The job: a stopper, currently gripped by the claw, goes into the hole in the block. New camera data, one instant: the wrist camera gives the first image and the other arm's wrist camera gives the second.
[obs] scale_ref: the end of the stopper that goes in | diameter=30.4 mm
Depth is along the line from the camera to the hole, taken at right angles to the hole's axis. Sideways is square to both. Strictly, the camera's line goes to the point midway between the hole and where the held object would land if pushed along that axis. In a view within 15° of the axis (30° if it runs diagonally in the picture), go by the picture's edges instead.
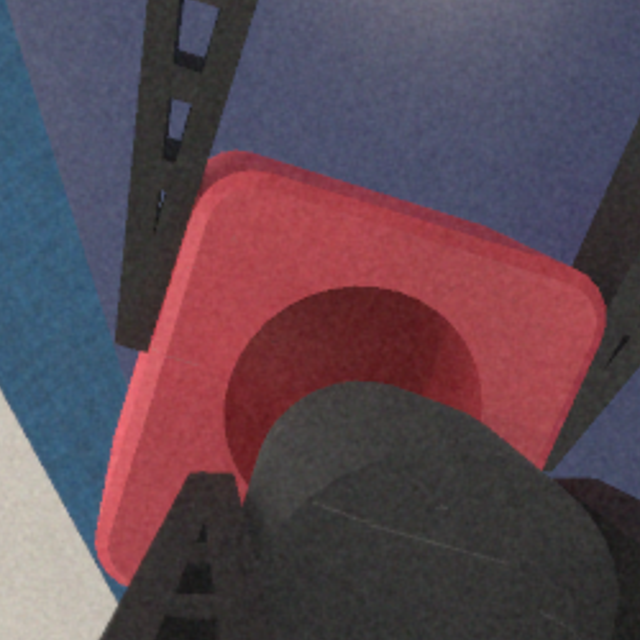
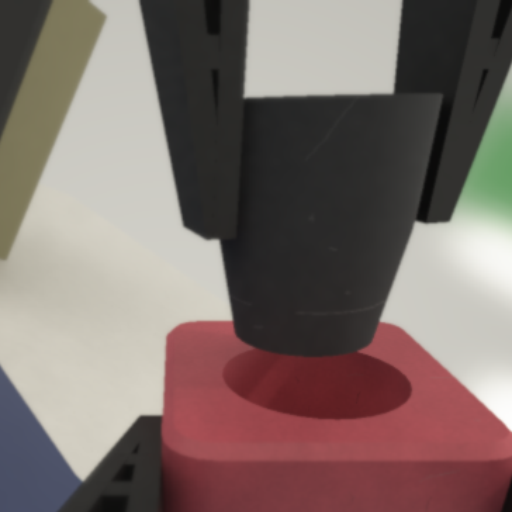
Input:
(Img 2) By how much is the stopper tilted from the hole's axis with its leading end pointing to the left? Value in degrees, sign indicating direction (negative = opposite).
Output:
-1
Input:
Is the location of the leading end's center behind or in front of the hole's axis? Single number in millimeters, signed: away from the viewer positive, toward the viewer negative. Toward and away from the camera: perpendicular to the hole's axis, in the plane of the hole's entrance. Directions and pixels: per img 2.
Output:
+5.2
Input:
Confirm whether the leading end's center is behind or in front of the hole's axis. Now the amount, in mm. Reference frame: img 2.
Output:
behind, 5.2 mm
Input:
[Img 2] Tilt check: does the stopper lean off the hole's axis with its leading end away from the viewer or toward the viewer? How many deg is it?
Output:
away, 1°
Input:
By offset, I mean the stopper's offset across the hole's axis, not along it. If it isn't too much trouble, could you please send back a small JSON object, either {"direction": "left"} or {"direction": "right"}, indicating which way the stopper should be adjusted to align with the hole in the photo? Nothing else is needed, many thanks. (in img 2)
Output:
{"direction": "right"}
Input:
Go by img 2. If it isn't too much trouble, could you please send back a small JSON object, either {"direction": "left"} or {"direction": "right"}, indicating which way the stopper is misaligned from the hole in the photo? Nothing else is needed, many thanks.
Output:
{"direction": "left"}
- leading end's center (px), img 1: (354, 477)
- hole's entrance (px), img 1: (352, 413)
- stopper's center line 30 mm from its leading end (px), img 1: (412, 595)
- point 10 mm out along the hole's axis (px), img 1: (365, 440)
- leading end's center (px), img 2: (302, 331)
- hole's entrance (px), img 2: (314, 376)
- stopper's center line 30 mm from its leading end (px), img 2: (319, 142)
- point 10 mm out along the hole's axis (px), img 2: (321, 319)
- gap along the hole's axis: 6.0 mm
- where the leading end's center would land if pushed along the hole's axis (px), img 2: (299, 363)
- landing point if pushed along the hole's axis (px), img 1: (347, 459)
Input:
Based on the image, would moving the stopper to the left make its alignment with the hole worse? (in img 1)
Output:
Yes
